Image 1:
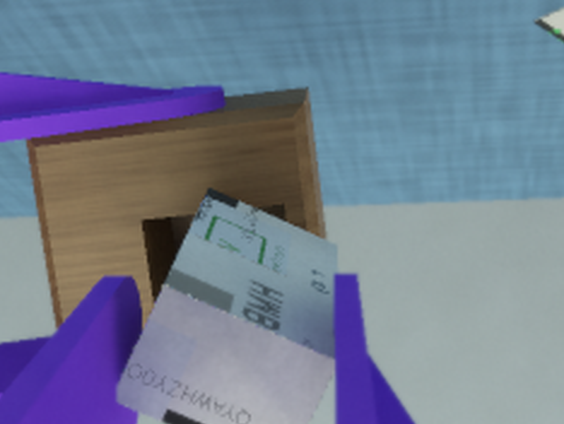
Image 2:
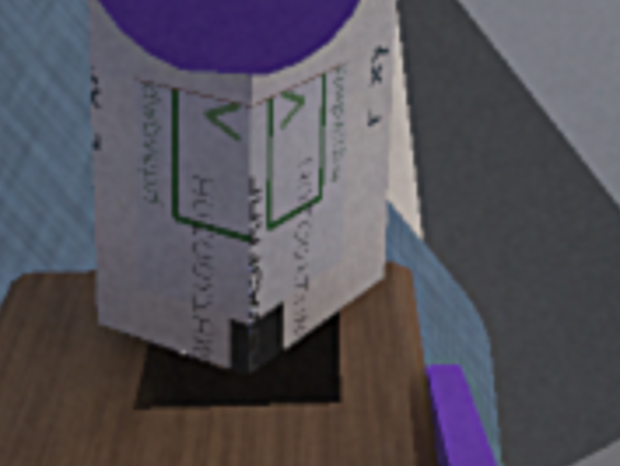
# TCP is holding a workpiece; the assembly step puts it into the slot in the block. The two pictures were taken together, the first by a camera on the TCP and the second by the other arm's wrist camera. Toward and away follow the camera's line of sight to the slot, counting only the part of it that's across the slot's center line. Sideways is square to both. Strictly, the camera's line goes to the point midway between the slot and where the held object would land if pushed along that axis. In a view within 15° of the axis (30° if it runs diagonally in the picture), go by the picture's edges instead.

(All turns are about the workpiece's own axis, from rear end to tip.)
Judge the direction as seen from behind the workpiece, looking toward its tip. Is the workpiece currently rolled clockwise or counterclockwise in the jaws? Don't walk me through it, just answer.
clockwise

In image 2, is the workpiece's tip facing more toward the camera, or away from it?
away

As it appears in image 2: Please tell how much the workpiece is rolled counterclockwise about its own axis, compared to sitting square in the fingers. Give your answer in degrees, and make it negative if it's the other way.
-26

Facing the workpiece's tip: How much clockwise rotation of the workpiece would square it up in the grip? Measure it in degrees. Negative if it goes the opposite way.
+26

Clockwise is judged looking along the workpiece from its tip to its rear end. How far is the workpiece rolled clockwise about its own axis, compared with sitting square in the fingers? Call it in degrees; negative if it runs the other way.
-26
